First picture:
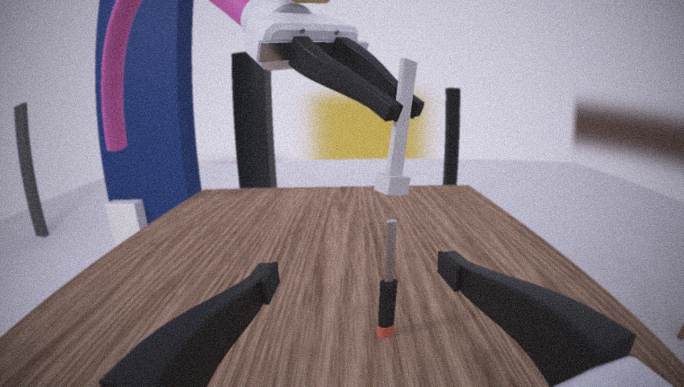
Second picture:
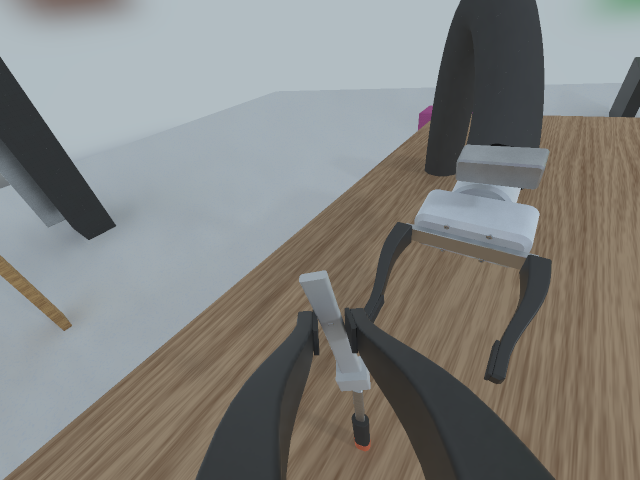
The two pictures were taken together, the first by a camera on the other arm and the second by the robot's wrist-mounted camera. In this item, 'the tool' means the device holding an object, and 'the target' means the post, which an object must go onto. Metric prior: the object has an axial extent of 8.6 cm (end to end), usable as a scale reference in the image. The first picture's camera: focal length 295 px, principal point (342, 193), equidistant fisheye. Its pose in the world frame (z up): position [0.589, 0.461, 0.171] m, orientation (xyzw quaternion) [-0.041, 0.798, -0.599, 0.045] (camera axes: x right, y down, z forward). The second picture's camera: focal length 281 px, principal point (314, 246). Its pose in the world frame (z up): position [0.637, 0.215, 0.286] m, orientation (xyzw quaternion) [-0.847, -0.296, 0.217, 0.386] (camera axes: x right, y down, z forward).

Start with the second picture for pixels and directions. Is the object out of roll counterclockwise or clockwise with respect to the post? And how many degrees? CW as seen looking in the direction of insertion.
15.7 degrees counterclockwise
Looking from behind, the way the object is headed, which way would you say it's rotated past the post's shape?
Counterclockwise.
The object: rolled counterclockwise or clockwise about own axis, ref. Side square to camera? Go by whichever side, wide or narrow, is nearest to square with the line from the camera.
Clockwise
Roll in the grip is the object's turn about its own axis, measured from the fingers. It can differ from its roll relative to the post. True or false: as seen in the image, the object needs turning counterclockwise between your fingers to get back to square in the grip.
True
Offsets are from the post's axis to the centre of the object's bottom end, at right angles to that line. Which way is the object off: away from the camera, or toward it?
toward
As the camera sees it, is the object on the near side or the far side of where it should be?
the near side
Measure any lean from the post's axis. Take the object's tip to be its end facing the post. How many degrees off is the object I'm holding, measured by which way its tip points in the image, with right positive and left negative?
9.1°
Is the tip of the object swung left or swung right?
It's swung right.
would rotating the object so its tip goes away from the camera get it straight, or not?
yes
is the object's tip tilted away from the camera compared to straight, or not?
no
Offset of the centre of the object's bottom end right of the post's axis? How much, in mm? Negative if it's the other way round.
-0.7
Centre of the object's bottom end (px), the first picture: (390, 192)
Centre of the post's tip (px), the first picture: (391, 219)
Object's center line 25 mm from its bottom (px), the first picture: (396, 154)
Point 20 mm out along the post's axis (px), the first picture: (392, 190)
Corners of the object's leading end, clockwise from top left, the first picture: (373, 189), (393, 189), (408, 195), (387, 195)
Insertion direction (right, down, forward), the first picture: [0.02, 0.96, 0.28]
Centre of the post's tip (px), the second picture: (357, 388)
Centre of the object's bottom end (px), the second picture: (355, 378)
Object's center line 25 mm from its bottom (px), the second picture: (345, 355)
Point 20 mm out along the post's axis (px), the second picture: (355, 373)
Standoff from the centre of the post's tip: 17.9 mm
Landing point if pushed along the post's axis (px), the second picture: (356, 392)
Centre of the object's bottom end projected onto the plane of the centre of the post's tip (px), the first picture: (390, 218)
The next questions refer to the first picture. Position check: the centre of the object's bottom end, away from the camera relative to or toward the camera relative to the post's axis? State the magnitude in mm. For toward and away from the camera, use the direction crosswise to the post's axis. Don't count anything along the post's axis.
2.1 mm away
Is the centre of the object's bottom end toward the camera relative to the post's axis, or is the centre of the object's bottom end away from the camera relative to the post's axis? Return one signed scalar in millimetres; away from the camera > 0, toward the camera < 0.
2.1
